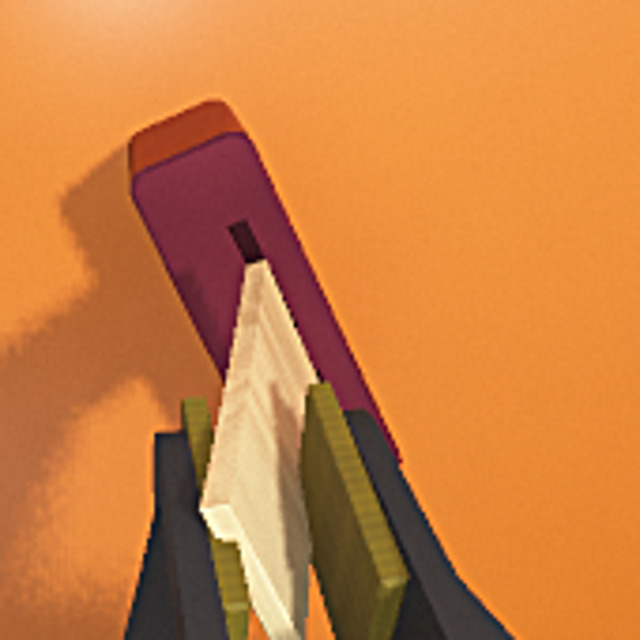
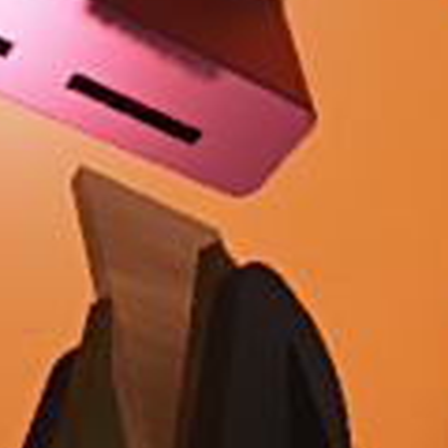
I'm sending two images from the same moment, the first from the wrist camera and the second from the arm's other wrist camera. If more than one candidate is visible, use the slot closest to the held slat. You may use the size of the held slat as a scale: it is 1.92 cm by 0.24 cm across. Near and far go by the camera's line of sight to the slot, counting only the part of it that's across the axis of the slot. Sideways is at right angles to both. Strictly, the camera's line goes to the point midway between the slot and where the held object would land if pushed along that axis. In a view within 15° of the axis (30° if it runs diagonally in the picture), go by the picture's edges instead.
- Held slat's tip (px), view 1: [283, 324]
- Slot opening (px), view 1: [263, 278]
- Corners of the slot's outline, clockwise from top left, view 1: [227, 226], [245, 218], [298, 327], [280, 336]
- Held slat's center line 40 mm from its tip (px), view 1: [263, 521]
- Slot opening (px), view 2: [136, 110]
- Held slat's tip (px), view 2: [146, 205]
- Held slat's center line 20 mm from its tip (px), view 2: [180, 307]
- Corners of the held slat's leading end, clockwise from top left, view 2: [81, 162], [218, 228], [207, 244], [69, 179]
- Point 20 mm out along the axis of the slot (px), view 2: [146, 216]
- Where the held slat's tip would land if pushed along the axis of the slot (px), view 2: [137, 110]
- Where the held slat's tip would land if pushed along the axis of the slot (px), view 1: [263, 277]
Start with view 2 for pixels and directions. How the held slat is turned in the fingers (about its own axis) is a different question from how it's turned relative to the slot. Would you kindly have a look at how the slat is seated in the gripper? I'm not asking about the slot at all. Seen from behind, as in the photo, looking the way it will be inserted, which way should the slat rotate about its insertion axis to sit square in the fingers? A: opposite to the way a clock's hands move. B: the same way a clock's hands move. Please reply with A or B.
B
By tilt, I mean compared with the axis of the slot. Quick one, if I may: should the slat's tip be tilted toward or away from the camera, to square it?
Toward
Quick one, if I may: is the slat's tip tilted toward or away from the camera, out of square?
Away
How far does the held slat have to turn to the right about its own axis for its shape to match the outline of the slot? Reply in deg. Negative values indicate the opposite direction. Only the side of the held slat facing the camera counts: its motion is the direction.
-2
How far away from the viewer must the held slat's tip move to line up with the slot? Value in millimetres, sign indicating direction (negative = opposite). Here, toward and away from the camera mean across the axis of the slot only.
-0.1
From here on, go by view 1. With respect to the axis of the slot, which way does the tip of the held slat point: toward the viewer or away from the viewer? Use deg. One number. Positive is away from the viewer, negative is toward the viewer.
-1
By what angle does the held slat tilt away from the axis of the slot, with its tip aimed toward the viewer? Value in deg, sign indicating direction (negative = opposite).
1
